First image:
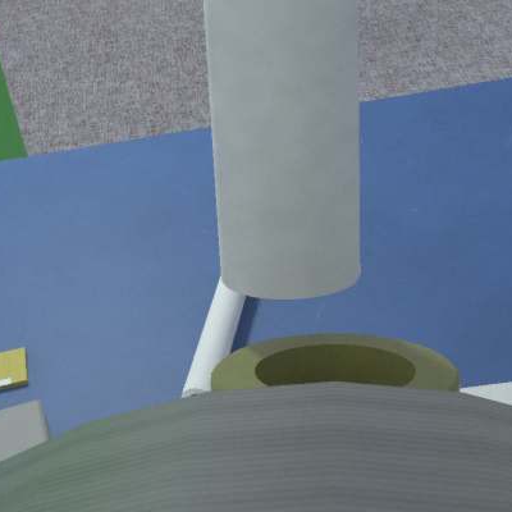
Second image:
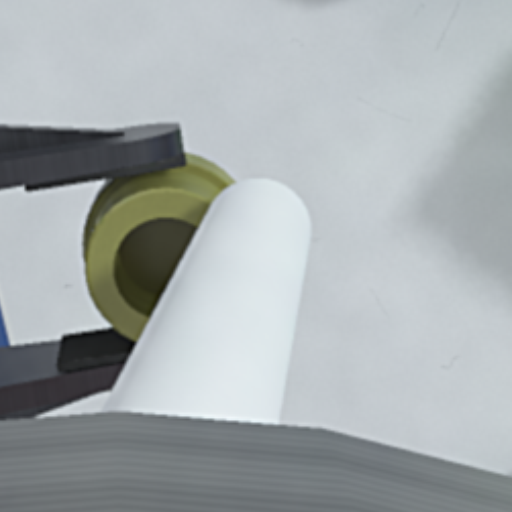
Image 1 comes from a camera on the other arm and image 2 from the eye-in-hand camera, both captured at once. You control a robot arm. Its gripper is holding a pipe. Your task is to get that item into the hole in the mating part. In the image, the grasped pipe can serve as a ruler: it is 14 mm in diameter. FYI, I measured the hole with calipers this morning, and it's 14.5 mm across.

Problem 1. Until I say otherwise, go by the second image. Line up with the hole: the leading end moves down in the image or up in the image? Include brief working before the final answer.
Leading end at (257, 230), hole at (165, 269)
Gap along the axis ≈ 5.5 mm
Pushed straight in, it lands at (256, 223)
Its miss has a component of 47.8 px up in the image
Scale that way ≈ 7.21 px/mm
Offset = 47.8 / 7.21 = 6.6 mm
So: Down
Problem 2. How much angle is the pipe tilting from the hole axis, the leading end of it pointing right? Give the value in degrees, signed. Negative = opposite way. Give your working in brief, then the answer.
Leading end at (257, 230)
50 mm back along its center line: (225, 323)
If it were straight, that would be at (272, 325)
The difference has a component of 47.3 px left
At about 9.92 px/mm, that's 47.3 / 9.92 = 4.8 mm
Its rear end leans asin(4.8 / 50) = 6° that way, so its leading end points right
So: 6
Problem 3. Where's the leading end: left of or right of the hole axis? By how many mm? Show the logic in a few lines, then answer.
Leading end at (257, 230), hole at (165, 269)
Gap along the axis ≈ 5.5 mm
Pushed straight in, it lands at (256, 223)
Its miss has a component of 89.2 px right
Scale that way ≈ 7.4 px/mm
Offset = 89.2 / 7.4 = 12.1 mm
So: Right, 12.1 mm
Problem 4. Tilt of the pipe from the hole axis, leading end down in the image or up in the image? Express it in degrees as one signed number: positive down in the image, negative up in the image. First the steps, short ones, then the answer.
Leading end at (257, 230)
50 mm back along its center line: (225, 323)
If it were straight, that would be at (272, 325)
The difference has a component of 0.7 px up in the image
At about 9.51 px/mm, that's 0.7 / 9.51 = 0.1 mm
Its rear end leans asin(0.1 / 50) = 0° that way
So: 0
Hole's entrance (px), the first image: (335, 369)
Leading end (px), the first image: (290, 274)
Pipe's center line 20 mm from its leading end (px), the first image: (283, 70)
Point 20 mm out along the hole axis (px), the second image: (161, 303)
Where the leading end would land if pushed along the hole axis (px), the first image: (291, 326)
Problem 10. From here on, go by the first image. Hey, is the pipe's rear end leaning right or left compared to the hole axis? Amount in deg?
Left, 1 degree
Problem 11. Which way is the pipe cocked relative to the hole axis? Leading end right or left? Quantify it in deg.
Right, 1 degree
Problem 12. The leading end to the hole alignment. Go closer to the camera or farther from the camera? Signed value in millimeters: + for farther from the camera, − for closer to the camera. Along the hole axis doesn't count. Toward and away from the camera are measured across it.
-13.1
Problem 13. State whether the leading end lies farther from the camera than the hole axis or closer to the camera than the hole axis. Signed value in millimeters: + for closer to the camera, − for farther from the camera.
-13.1
